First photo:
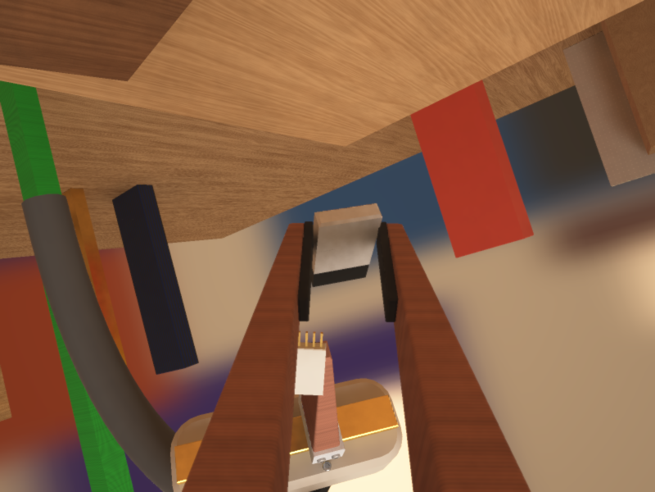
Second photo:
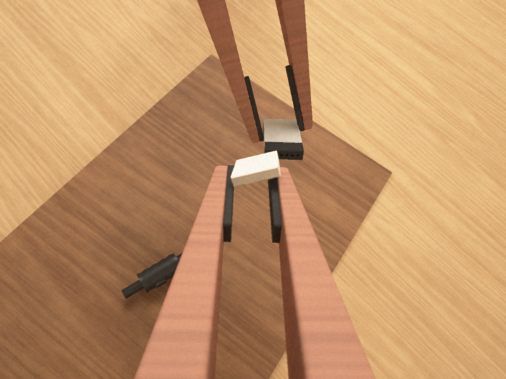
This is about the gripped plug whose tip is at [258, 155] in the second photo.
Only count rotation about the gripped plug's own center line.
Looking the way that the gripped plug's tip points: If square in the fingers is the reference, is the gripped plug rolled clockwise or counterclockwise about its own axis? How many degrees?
counterclockwise, 16 degrees
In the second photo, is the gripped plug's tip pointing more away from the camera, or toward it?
away
